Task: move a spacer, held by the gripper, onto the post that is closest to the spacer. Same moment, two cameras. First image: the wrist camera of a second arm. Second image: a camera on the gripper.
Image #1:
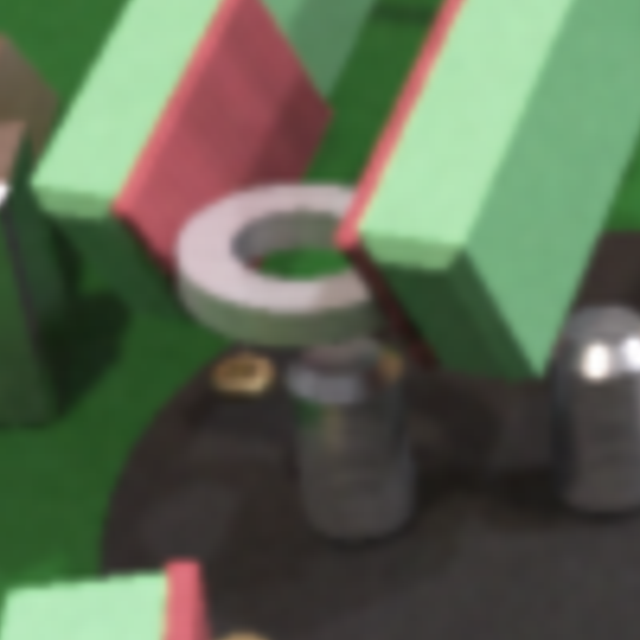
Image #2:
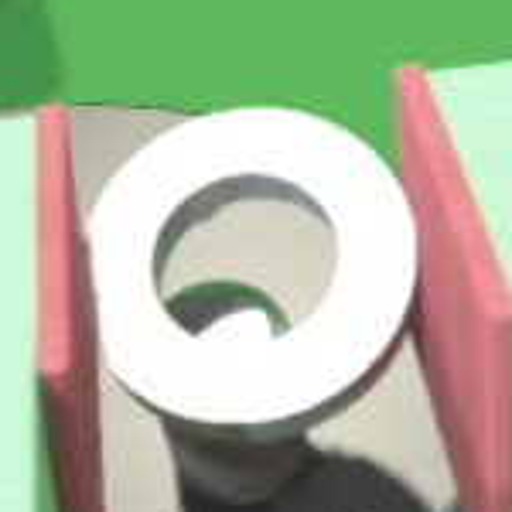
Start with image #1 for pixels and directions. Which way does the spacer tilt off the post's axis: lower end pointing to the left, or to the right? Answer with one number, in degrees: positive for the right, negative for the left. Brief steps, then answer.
Lower end at (301, 282)
10 mm back along its center line: (297, 187)
If it were straight, that would be at (288, 186)
The difference has a component of 9.4 px to the right
At about 11.15 px/mm, that's 9.4 / 11.15 = 0.8 mm
Its top leans asin(0.8 / 10) = 5° that way, so its lower end points to the left
Final answer: -5

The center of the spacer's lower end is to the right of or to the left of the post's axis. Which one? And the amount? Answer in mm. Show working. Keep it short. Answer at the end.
Lower end at (301, 282), post at (341, 355)
Gap along the axis ≈ 7.3 mm
Pushed straight on, it lands at (310, 348)
Its miss has a component of 30.1 px to the left
Scale that way ≈ 10.54 px/mm
Offset = 30.1 / 10.54 = 2.9 mm
Final answer: 2.9 mm left

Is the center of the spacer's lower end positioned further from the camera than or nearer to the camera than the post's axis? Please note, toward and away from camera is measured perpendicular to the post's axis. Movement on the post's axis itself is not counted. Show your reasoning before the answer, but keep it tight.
Image #1: lower end at (301, 282), post at (341, 355)
Image #2: lower end at (254, 283), post at (215, 338)
Let g be the gap along the axis, d the offset away from image #1's camera, and s the offset to the right in image #1
s ≈ -2.9 mm
In image #1 it looks 7.1 mm out along the axis: 0.84 g + 0.54 d + 0.01 s = 7.1
In image #2 it looks 2.9 mm out along the axis: 0.43 g - 0.78 d - 0.45 s = 2.9
Solving: g = 7.2 mm, d = 1.9 mm
Final answer: further
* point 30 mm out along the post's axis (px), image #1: (304, 59)
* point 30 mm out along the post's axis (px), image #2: (162, 114)
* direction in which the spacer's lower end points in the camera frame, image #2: [0.17, 0.55, 0.82]
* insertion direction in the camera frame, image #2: [0.09, 0.58, 0.81]
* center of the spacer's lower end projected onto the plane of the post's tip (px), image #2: (263, 330)
